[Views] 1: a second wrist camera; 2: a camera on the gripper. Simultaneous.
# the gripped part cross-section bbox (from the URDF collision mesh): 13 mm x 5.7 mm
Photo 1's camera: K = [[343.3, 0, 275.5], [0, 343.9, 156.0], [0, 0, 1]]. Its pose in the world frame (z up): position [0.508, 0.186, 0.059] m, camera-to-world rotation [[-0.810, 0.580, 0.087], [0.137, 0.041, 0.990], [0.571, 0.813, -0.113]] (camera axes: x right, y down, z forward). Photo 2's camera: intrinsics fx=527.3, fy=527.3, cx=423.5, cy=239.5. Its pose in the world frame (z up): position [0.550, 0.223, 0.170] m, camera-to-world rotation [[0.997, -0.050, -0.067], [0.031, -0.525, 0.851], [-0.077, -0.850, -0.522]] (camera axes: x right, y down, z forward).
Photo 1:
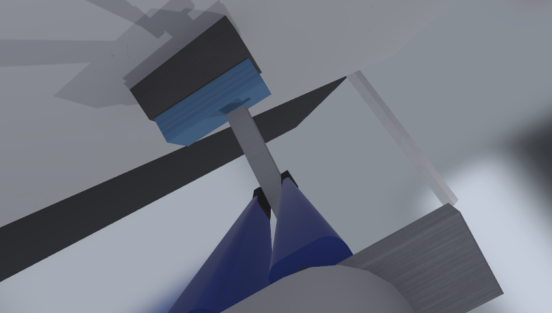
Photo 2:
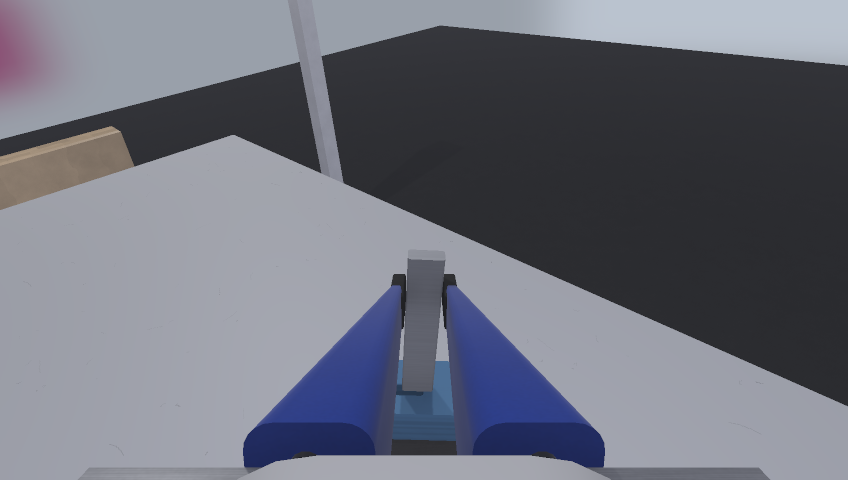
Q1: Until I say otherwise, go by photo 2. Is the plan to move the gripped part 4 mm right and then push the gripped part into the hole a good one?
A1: Not yet. That move goes the wrong way. Tilt the gripped part's tail end 2.9 degrees left and 3.3 degrees away from the camera, pivoting on its tip. Shift the gripped part 4 mm left. Then push it straight in.
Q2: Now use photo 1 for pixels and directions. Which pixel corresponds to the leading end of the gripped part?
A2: [236, 111]
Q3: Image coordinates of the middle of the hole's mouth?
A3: [240, 104]
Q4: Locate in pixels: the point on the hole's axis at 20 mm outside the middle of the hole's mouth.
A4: [257, 133]
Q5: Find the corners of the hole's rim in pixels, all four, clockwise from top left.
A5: [229, 109], [248, 97], [251, 99], [232, 111]
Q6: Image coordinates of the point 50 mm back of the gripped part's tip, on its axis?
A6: [274, 187]
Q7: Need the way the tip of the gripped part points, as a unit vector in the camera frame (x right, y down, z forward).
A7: [-0.45, -0.88, 0.15]
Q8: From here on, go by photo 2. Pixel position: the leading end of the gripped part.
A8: [417, 385]
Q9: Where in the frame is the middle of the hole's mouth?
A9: [407, 389]
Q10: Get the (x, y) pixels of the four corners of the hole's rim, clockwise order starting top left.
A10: [392, 383], [423, 384], [422, 395], [391, 394]
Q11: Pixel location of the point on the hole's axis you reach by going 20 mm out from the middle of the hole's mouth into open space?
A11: [406, 354]
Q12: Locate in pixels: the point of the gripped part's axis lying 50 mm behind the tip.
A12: [423, 296]
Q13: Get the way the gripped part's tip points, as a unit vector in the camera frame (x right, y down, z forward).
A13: [-0.05, 0.82, 0.57]
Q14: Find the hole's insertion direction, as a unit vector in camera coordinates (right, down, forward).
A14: [0.00, 0.85, 0.53]
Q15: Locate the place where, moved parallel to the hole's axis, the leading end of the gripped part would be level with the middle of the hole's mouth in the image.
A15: [417, 389]
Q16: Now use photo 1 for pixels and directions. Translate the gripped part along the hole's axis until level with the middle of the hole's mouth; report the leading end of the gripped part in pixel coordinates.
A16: [234, 108]
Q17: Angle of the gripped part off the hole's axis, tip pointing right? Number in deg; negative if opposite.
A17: +3.4
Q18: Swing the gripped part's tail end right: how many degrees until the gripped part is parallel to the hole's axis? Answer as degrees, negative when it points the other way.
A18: +3.4
